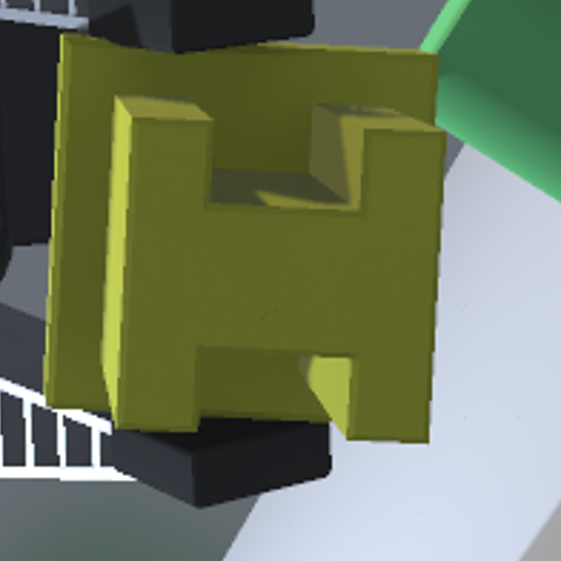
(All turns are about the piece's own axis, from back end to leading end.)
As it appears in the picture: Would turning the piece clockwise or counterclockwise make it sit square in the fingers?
Counterclockwise
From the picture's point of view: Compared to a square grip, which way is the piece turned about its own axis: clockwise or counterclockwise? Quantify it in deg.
6° clockwise
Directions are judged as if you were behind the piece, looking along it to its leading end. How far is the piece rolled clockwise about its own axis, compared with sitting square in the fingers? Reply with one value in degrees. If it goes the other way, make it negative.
-6
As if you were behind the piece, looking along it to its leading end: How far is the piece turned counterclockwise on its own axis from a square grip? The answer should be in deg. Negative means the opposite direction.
6
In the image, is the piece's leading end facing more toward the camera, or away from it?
Toward
